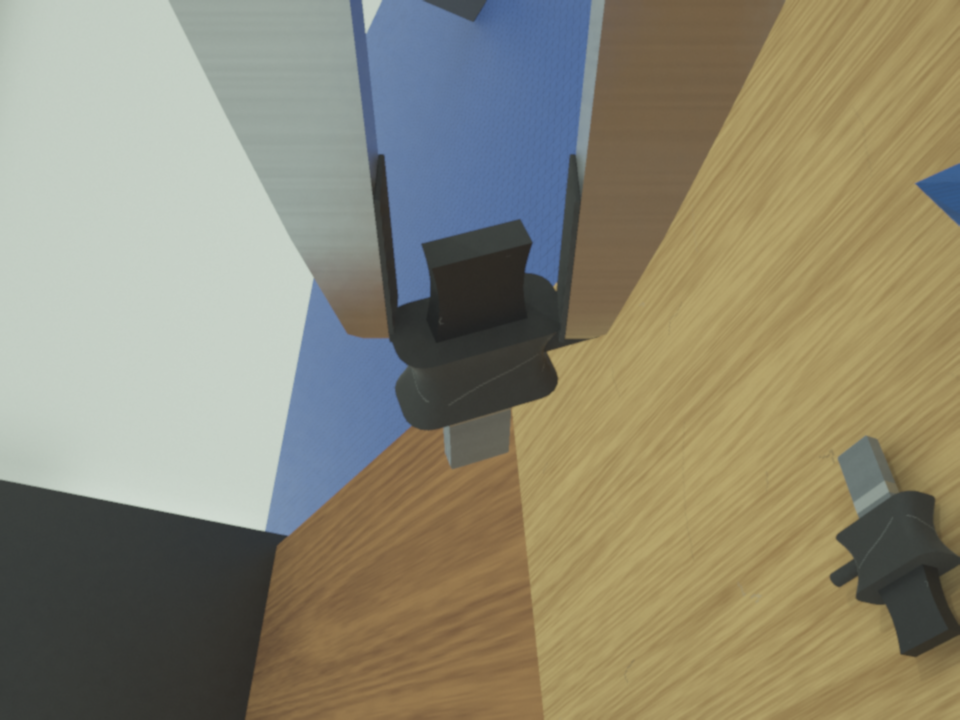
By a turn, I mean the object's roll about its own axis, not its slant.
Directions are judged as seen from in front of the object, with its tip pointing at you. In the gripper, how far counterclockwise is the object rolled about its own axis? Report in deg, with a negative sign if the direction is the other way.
-19
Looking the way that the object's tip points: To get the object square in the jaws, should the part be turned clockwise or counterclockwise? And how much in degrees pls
19° clockwise
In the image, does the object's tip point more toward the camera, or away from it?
Away
